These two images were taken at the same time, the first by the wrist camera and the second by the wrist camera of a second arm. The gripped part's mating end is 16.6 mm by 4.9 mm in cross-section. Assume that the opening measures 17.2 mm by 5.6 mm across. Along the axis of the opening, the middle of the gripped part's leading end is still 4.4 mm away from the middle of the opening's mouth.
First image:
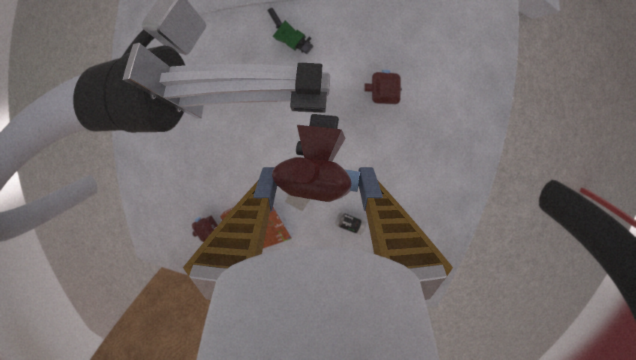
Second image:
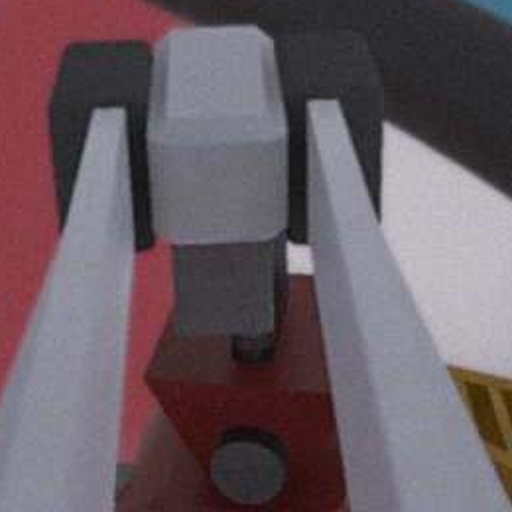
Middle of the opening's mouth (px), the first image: [308, 110]
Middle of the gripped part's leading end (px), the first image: [325, 116]
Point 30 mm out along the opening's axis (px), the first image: [304, 159]
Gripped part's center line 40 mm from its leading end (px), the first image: [314, 184]
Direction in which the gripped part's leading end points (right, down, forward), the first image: [0.15, -0.99, 0.01]
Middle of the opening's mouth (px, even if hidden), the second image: [222, 273]
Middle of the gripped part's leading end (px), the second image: [259, 251]
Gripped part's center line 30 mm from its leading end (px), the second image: [265, 466]
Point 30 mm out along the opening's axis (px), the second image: [230, 488]
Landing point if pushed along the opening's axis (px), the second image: [258, 219]
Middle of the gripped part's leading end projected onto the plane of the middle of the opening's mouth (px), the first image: [325, 108]
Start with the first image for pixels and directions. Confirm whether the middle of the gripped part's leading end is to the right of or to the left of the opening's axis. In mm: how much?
Right, 10.2 mm
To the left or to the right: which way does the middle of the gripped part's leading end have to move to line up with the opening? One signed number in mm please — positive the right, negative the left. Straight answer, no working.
-10.2
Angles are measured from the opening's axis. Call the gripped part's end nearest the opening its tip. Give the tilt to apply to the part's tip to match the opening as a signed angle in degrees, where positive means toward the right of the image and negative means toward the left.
-5°
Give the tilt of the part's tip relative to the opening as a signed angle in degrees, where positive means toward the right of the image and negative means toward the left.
+5°
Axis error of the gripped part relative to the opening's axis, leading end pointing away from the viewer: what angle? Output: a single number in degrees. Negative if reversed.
0
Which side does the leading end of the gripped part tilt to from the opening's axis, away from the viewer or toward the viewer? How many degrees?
0°
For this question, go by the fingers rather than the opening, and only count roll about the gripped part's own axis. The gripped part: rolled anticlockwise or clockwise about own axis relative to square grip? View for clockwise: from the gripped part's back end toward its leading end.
Anticlockwise
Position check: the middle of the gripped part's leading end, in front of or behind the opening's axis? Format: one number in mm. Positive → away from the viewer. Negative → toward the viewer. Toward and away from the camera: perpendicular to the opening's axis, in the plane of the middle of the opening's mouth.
-4.6
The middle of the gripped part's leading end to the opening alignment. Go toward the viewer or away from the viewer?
Away
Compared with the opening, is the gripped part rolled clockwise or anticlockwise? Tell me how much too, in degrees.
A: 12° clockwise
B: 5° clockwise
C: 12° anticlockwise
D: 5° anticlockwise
C
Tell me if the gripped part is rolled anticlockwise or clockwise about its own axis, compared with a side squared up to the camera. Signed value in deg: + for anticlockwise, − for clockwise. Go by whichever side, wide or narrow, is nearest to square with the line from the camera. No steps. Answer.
+12
